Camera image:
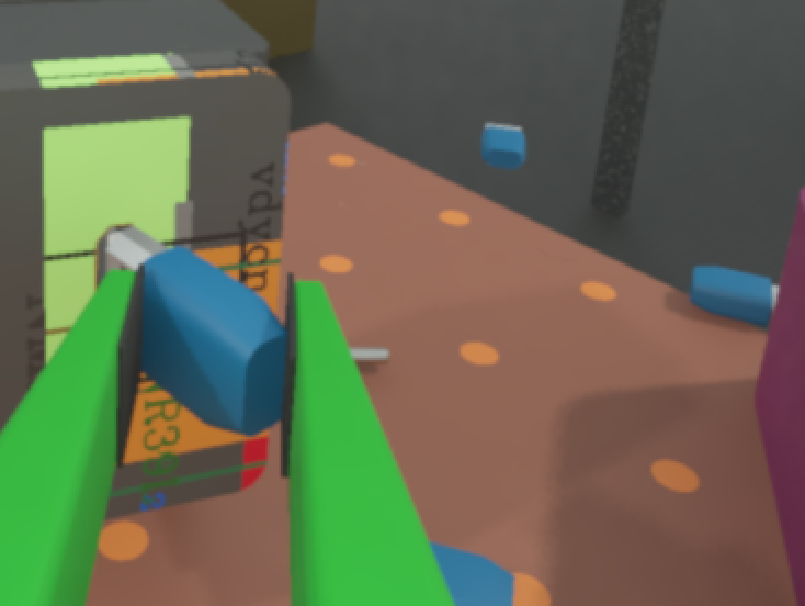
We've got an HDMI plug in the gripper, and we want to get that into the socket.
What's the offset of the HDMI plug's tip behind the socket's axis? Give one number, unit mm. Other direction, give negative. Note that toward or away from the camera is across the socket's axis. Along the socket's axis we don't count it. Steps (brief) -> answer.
Tip at [118, 276], socket at [114, 271]
Gap along the axis ≈ 9.2 mm
Pushed straight in, it lands at [104, 243]
Its miss has a component of 29.5 px toward the viewer
Scale that way ≈ 5.95 px/mm
Offset = 29.5 / 5.95 = 5.0 mm
So: -5.0
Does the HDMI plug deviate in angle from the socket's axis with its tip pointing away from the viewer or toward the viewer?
Toward
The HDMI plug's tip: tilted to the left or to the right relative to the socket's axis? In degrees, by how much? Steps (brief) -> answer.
Tip at [118, 276]
20 mm back along its center line: [213, 345]
If it were straight, that would be at [155, 363]
The difference has a component of 61.3 px to the right
At about 8.52 px/mm, that's 61.3 / 8.52 = 7.2 mm
Its tail end leans asin(7.2 / 20) = 21° that way, so its tip points to the left
So: Left, 21°
